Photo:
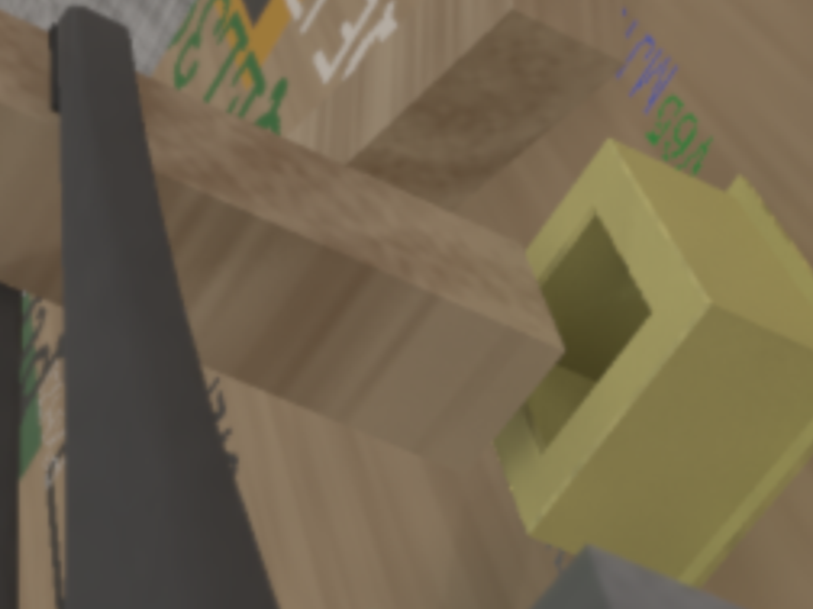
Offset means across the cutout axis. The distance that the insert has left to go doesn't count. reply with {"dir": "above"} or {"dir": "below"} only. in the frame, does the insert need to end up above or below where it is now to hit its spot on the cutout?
{"dir": "above"}
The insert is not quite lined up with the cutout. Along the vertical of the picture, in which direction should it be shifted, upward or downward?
Upward
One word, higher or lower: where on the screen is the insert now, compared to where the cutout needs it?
lower
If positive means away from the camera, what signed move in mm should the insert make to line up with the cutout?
-2.8 mm
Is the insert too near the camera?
No
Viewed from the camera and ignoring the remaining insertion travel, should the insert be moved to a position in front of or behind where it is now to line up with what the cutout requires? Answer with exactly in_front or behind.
in_front
